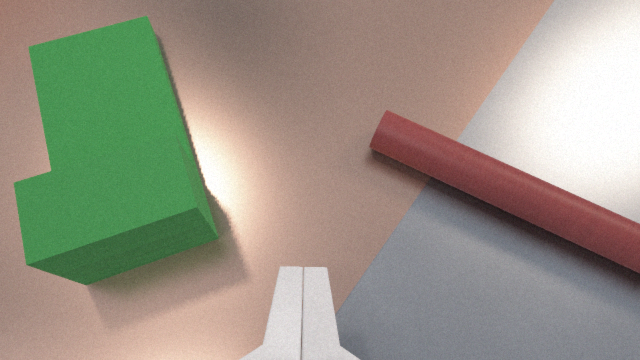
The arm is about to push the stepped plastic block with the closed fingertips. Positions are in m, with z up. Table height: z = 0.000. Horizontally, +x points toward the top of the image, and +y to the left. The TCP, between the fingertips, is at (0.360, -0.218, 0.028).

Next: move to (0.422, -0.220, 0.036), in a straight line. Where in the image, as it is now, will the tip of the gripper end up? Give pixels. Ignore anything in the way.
(310, 98)

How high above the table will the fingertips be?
0.036 m

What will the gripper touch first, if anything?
Nothing

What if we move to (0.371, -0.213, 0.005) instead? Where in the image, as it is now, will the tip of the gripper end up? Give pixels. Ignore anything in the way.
(287, 271)

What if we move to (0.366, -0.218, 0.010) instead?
(302, 282)

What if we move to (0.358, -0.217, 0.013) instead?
(297, 308)

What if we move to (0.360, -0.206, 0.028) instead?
(260, 294)
